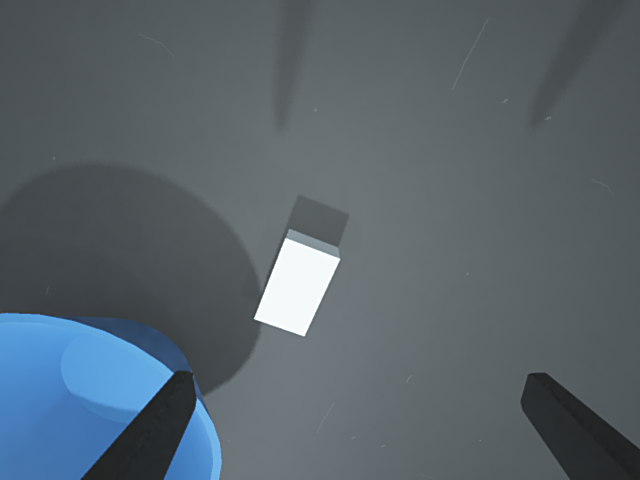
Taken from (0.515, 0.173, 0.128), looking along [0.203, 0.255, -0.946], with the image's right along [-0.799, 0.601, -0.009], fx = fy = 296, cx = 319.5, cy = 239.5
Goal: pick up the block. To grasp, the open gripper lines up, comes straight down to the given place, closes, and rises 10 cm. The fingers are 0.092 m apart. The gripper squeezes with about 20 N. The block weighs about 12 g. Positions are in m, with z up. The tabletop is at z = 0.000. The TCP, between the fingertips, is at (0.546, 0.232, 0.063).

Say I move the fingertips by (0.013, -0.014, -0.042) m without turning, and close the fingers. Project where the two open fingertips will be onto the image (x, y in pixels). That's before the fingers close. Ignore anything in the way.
(190, 299) and (414, 299)

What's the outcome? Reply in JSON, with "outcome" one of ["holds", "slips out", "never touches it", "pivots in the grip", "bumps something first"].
{"outcome": "never touches it"}
